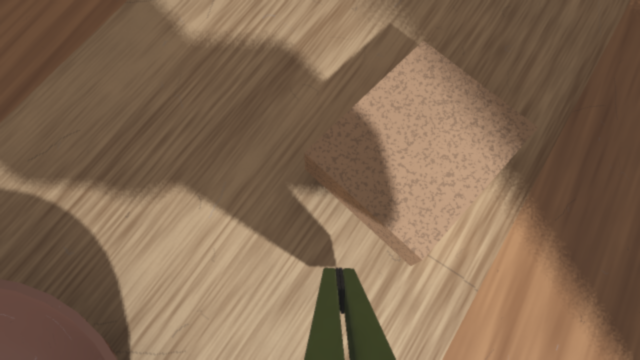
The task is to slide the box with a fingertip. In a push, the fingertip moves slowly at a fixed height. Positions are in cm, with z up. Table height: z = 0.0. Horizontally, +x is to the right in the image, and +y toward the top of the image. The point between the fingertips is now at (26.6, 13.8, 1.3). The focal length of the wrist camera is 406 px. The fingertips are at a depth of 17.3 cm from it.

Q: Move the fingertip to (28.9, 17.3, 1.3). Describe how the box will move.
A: It slides along with almost no turn.
